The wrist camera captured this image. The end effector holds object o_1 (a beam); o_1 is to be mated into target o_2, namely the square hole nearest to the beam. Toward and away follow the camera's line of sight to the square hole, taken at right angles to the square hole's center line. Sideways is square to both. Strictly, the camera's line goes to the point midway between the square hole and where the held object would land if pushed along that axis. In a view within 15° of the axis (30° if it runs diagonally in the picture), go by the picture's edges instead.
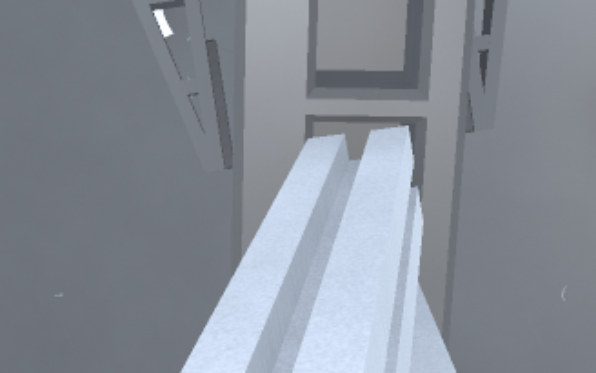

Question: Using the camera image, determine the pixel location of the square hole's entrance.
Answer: (363, 174)
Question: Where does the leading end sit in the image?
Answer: (365, 179)
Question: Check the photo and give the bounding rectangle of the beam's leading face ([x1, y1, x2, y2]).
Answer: [308, 125, 423, 231]
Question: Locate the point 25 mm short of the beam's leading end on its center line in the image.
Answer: (352, 224)
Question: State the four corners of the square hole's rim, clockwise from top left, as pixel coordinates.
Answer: (314, 124), (417, 125), (411, 222), (310, 221)
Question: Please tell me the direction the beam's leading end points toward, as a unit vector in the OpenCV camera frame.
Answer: [0.21, -0.25, 0.95]
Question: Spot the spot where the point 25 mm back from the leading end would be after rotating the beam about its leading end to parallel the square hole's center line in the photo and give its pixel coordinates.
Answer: (383, 224)
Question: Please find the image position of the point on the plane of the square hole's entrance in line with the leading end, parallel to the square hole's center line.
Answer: (363, 174)
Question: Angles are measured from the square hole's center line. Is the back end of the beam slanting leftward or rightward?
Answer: It slants leftward.
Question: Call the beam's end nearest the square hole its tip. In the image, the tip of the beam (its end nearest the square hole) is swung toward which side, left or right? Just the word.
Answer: right
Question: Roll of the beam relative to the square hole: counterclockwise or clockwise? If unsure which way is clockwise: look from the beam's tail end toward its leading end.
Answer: counterclockwise
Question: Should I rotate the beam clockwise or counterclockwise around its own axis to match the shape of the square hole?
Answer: clockwise
